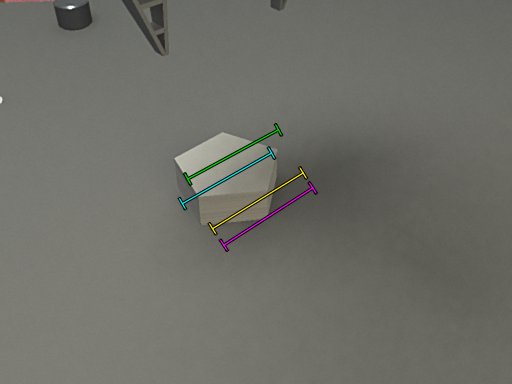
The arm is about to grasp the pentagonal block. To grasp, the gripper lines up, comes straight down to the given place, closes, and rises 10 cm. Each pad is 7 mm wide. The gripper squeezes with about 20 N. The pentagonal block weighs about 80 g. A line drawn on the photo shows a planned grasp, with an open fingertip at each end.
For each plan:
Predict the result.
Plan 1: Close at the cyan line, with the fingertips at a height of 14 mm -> It's held firmly, and lifts cleanly.
